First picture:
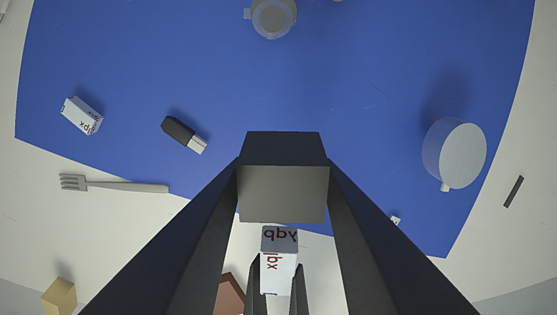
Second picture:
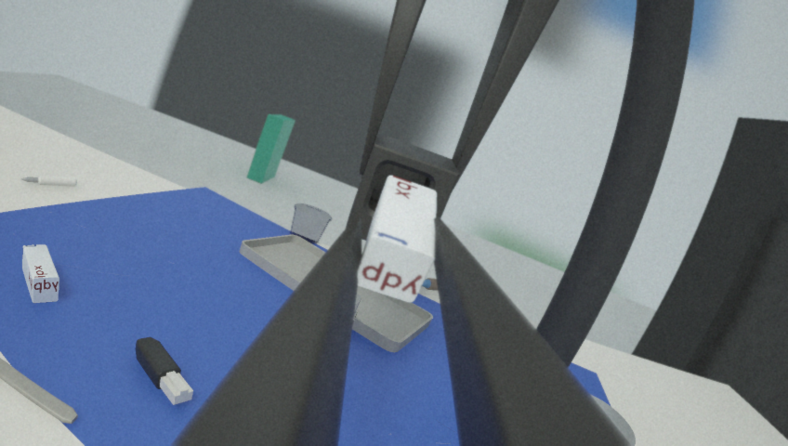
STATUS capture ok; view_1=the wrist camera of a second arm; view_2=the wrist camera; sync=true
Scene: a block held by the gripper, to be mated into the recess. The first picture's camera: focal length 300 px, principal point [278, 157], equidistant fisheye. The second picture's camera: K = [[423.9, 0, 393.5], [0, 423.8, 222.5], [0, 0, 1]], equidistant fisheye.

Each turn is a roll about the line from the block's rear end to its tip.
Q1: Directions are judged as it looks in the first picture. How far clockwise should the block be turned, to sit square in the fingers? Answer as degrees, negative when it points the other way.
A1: 19
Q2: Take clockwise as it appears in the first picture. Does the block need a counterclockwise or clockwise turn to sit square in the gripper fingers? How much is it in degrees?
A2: Clockwise, 19 deg
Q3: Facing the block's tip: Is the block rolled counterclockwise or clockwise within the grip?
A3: Counterclockwise
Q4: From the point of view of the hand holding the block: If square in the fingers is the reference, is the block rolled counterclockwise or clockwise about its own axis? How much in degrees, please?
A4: Clockwise, 19 deg
